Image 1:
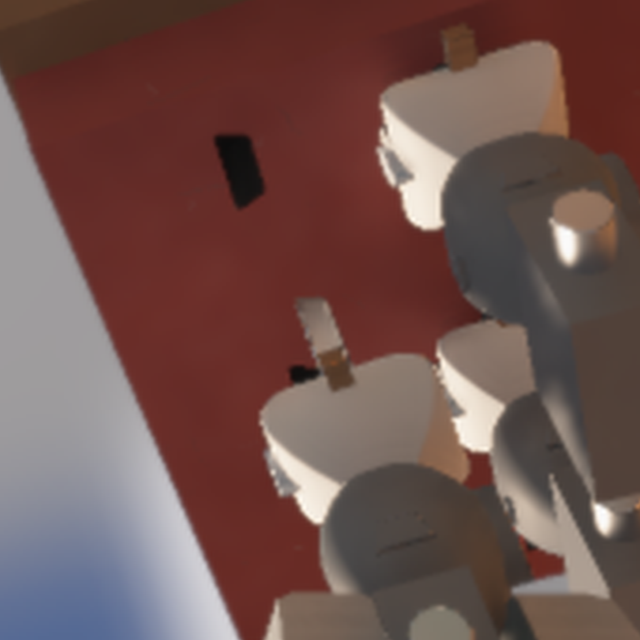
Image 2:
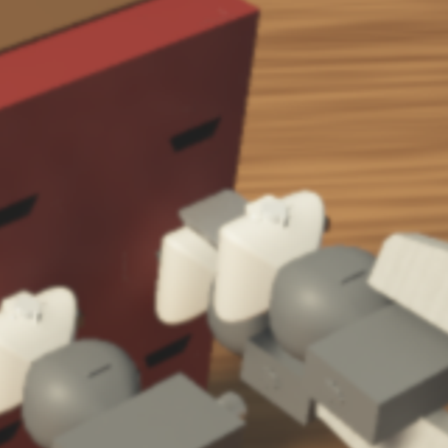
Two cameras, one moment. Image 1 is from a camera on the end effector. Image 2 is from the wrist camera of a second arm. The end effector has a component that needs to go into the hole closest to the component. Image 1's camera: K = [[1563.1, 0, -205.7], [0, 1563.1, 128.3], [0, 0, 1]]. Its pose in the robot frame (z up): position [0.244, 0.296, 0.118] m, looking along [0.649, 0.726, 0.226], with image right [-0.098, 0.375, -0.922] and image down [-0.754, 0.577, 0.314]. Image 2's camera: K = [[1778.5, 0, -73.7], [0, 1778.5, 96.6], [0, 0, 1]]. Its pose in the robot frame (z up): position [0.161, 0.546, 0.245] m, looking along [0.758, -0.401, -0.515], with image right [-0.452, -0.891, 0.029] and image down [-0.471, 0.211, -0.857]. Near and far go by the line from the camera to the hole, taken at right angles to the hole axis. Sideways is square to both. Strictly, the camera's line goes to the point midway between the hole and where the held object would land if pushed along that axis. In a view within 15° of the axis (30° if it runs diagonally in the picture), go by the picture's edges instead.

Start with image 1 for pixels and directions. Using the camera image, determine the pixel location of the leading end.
(318, 320)
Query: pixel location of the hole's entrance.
(241, 168)
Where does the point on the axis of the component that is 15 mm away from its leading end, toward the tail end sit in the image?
(375, 464)
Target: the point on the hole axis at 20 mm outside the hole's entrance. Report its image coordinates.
(303, 333)
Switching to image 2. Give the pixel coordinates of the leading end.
(203, 207)
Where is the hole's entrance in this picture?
(195, 135)
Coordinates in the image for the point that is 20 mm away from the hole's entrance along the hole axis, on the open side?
(302, 202)
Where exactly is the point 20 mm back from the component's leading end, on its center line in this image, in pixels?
(308, 287)
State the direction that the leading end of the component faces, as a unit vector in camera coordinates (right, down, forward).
[-0.54, -0.45, 0.71]
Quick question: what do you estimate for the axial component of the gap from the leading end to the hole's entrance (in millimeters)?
11.3
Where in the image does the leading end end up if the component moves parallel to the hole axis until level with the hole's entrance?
(144, 168)
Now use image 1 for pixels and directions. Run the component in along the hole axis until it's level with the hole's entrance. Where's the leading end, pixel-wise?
(283, 231)
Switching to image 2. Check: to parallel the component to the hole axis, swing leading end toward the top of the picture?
No
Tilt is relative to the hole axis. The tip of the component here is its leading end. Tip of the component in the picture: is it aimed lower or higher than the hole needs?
higher
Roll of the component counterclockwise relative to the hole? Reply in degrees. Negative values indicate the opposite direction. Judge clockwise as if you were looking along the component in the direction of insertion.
4
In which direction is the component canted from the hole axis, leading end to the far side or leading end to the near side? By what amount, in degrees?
3° to the far side
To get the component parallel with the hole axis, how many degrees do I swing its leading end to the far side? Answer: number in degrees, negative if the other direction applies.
-3
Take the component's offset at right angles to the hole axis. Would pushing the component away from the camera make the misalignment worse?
No
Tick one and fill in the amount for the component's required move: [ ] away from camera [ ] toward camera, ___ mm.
Away from camera, 5.9 mm
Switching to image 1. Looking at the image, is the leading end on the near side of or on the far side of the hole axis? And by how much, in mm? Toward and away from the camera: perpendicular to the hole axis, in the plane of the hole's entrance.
9.5 mm to the far side
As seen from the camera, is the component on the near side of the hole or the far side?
far
